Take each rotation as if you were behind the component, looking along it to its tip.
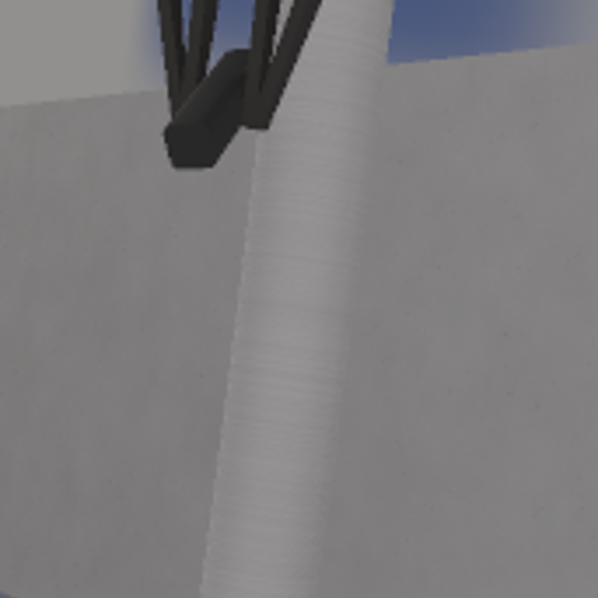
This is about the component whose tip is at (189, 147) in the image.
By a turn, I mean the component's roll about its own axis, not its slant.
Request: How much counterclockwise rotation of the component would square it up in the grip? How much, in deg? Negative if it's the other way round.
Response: +11
